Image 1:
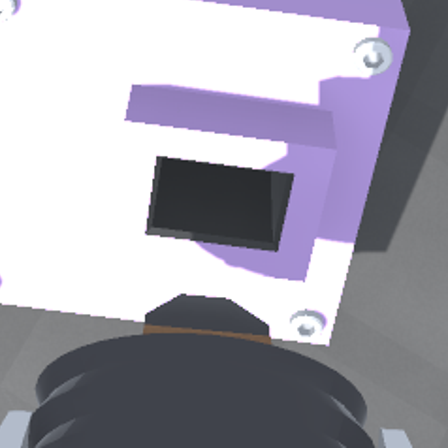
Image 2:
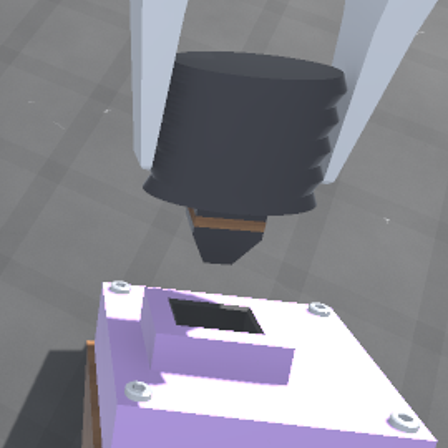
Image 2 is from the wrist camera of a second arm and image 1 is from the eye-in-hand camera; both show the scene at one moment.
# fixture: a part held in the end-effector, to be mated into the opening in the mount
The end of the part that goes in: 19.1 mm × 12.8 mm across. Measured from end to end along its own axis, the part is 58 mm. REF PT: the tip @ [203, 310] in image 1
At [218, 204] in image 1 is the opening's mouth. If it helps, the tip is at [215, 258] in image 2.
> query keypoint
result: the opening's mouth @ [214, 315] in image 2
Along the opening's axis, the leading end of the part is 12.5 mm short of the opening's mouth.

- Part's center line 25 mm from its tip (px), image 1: [202, 424]
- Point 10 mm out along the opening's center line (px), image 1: [216, 246]
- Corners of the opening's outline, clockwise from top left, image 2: [171, 299], [247, 308], [260, 332], [179, 323]
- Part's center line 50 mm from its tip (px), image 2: [249, 96]
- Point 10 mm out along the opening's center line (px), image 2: [220, 282]
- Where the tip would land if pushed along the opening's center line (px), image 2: [208, 298]
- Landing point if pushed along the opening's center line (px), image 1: [206, 254]

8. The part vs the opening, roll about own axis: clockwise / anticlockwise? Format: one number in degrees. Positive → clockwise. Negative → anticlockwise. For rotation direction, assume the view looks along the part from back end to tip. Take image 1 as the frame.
-2

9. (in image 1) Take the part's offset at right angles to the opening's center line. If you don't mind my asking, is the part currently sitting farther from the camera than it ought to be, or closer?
farther

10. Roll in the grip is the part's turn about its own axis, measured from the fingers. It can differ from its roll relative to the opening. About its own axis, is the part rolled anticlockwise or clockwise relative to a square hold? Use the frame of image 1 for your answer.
Clockwise

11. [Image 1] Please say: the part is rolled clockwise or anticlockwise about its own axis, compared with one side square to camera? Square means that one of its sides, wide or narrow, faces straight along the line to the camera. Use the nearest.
Clockwise

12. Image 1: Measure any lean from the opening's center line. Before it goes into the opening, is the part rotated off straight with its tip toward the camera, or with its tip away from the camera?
It's rotated with its tip away from the camera.

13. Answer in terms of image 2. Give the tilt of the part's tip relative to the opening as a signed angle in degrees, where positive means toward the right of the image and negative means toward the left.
-2°

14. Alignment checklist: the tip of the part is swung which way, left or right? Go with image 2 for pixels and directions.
left

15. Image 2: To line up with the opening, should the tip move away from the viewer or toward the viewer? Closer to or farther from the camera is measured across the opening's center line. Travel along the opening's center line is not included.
Toward
